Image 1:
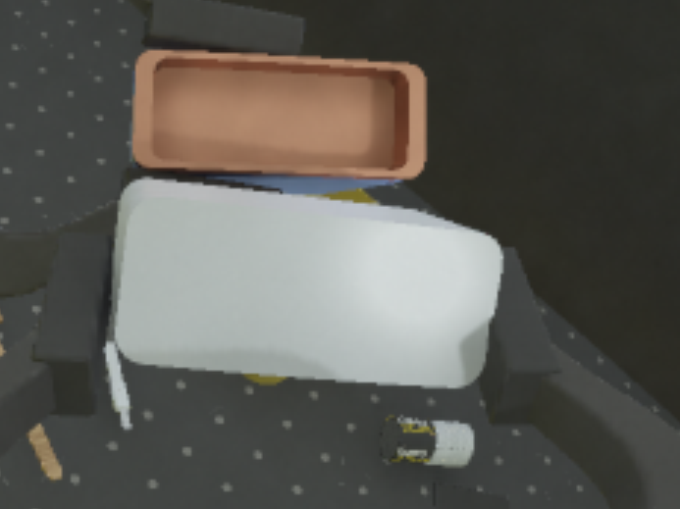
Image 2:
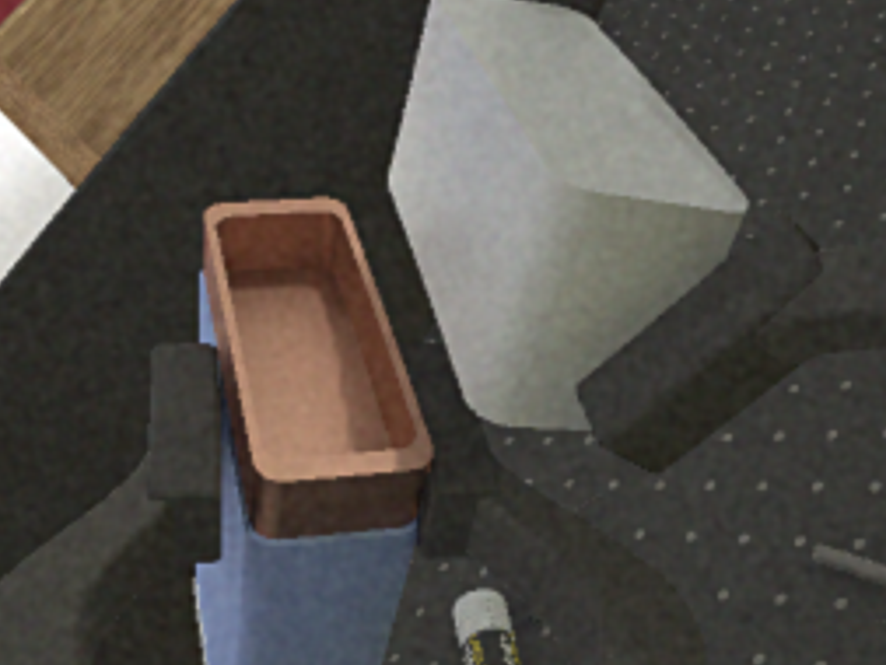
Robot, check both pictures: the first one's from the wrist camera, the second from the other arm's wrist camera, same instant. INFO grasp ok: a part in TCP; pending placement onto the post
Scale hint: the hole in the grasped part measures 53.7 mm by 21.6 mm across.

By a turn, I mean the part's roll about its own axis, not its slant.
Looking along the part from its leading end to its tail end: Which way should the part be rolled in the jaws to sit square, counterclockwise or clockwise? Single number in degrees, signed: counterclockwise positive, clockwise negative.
-5
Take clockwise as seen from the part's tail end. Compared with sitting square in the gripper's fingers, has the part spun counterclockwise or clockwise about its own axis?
Clockwise
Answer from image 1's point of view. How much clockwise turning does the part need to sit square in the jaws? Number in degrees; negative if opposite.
-5
